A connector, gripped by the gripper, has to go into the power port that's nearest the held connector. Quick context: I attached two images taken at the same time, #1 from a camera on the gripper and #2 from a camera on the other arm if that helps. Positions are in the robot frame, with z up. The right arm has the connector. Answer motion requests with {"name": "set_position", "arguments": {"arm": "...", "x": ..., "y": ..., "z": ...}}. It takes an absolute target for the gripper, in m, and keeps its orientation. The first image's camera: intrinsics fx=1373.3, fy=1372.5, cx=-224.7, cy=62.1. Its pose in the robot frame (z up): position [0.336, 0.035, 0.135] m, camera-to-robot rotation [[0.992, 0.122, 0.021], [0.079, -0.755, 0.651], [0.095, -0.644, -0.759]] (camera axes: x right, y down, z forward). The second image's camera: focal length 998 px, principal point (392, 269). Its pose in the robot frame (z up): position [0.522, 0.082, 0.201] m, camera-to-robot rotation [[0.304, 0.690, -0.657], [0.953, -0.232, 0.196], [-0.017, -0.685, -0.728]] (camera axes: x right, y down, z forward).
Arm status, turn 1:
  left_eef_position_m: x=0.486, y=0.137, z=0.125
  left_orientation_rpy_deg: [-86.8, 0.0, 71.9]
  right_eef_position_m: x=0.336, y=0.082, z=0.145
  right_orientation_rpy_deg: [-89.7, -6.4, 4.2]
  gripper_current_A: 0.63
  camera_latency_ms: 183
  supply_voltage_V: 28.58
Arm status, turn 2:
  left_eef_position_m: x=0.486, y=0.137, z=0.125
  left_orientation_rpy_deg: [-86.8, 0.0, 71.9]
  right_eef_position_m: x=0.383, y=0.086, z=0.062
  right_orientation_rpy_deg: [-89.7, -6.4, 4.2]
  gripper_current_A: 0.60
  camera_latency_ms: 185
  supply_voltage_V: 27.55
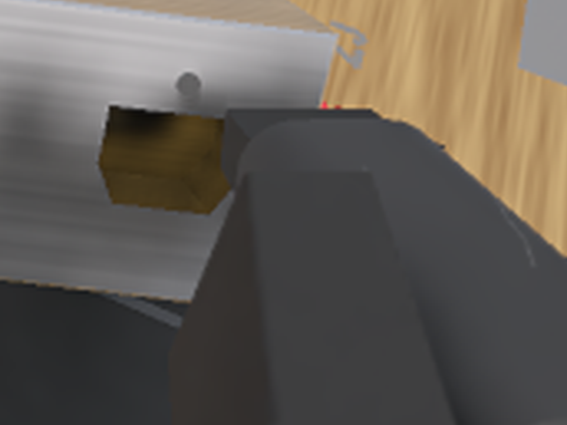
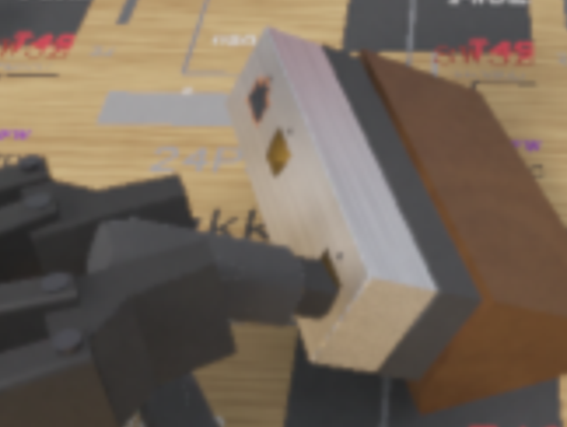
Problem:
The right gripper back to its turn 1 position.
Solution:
{"name": "set_position", "arguments": {"arm": "right", "x": 0.336, "y": 0.082, "z": 0.145}}

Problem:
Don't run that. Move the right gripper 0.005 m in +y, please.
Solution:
{"name": "set_position", "arguments": {"arm": "right", "x": 0.383, "y": 0.091, "z": 0.062}}
